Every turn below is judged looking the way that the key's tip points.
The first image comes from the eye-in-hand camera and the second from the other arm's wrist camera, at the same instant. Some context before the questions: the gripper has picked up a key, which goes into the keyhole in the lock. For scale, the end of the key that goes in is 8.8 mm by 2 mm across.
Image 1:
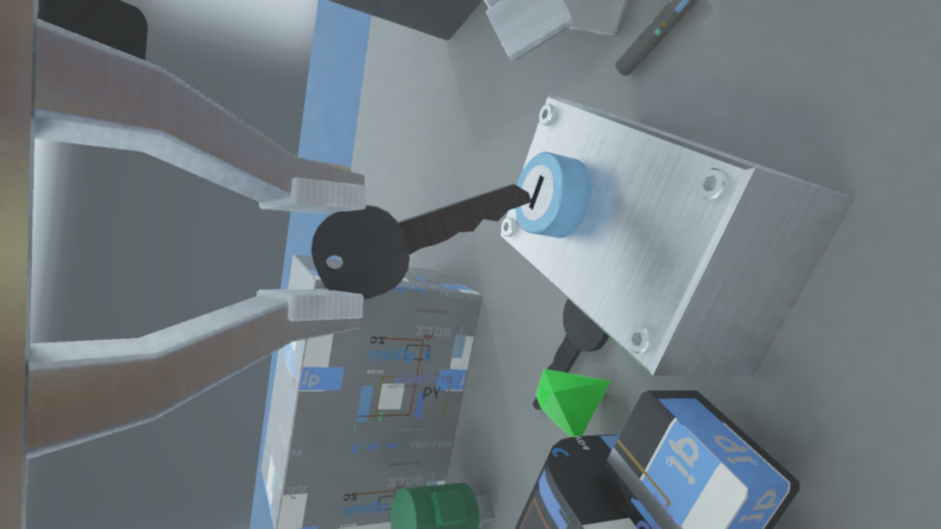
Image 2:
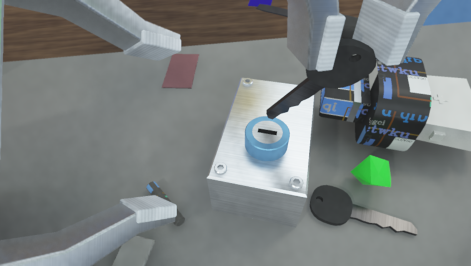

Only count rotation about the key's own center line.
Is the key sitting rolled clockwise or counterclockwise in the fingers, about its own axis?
clockwise
